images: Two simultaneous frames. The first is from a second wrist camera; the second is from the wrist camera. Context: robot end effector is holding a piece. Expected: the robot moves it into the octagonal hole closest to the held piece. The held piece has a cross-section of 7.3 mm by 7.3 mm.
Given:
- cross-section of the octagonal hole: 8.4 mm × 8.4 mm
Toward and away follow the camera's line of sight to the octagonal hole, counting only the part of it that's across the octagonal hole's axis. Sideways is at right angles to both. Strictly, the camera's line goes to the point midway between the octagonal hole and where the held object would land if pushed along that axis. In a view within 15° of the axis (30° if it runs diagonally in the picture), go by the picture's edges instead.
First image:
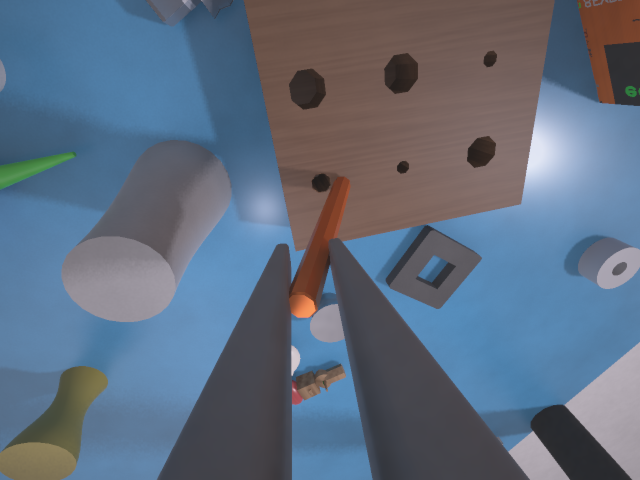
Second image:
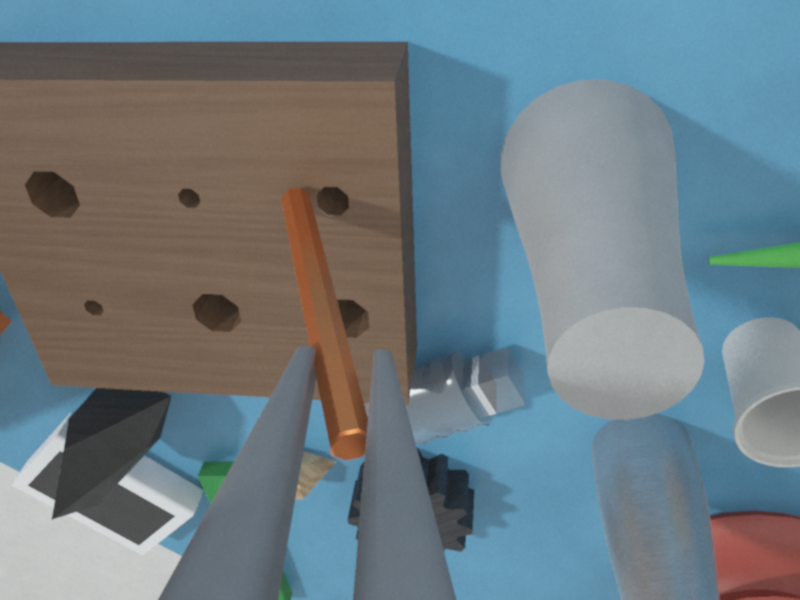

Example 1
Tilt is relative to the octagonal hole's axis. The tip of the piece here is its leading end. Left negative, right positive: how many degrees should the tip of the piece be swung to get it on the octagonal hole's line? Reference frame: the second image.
18°

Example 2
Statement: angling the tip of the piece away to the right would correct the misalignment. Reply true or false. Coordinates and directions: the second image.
true

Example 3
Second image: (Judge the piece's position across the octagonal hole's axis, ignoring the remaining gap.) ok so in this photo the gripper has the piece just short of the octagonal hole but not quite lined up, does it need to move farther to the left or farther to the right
farther to the right

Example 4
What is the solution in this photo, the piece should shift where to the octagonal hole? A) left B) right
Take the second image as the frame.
B
